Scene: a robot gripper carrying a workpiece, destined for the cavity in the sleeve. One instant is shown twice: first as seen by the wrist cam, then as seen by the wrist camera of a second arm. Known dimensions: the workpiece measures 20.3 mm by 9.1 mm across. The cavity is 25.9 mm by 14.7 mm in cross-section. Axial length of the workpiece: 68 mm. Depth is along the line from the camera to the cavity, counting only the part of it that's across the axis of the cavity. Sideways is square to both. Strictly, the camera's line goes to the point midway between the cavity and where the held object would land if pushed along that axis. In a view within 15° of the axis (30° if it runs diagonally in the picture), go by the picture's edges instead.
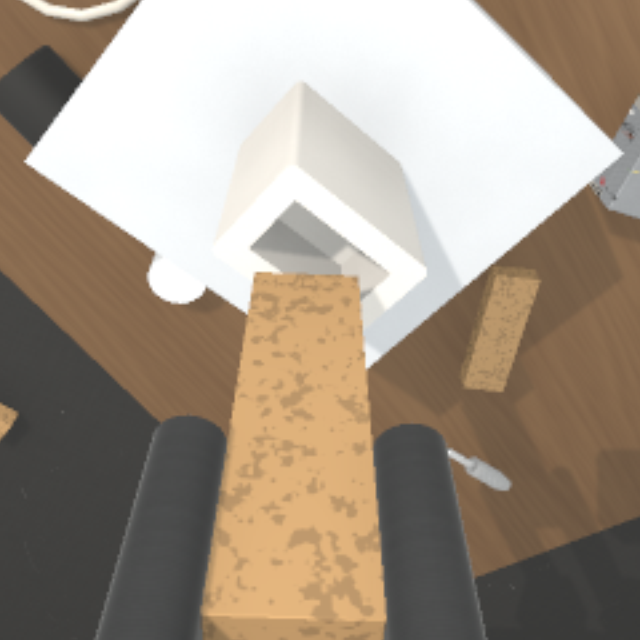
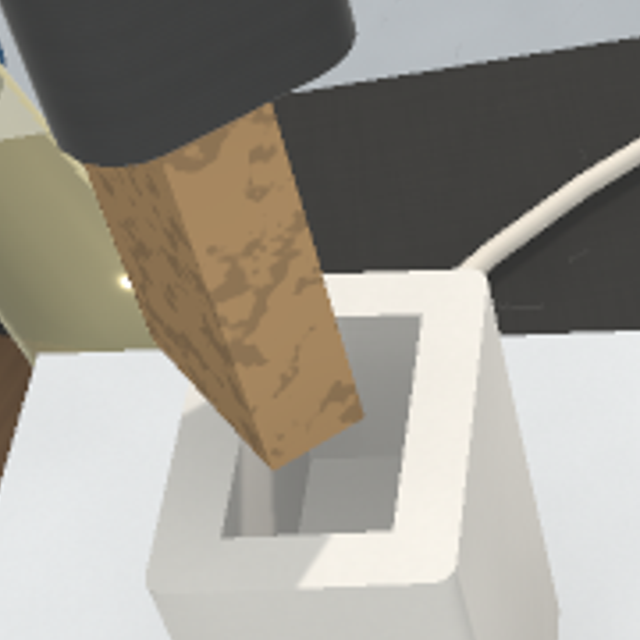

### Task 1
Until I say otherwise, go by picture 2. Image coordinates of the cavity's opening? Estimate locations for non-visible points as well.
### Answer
[325, 421]
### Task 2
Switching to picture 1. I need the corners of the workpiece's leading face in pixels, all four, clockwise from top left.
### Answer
[254, 271], [358, 275], [355, 312], [254, 309]
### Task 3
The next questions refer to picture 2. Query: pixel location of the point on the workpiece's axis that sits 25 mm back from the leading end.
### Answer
[182, 162]
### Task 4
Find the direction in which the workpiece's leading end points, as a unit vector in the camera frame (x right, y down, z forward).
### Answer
[0.02, 0.64, 0.77]
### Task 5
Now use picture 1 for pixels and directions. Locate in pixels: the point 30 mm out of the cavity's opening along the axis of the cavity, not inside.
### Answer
[319, 358]
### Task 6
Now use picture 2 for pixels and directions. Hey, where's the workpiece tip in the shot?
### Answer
[257, 380]
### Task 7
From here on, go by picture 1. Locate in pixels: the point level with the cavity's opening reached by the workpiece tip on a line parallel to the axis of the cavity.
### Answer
[306, 275]
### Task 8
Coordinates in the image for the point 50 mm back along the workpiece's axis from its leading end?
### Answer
[297, 507]
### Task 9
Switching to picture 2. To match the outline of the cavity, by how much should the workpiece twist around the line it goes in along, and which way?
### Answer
Clockwise, 39°.
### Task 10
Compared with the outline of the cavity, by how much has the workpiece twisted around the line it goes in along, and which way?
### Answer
Anticlockwise, 39°.
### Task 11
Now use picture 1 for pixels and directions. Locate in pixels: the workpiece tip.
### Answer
[305, 292]
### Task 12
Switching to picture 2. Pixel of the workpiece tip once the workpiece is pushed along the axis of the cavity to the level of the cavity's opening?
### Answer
[273, 425]
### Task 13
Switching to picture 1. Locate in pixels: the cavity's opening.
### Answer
[320, 261]
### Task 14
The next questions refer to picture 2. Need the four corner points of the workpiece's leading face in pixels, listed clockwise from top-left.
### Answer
[153, 342], [243, 293], [365, 418], [273, 473]
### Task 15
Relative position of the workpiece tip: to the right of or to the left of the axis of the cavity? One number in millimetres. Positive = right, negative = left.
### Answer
-4.4
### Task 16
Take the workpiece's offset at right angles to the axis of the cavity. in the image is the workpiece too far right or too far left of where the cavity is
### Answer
too far left
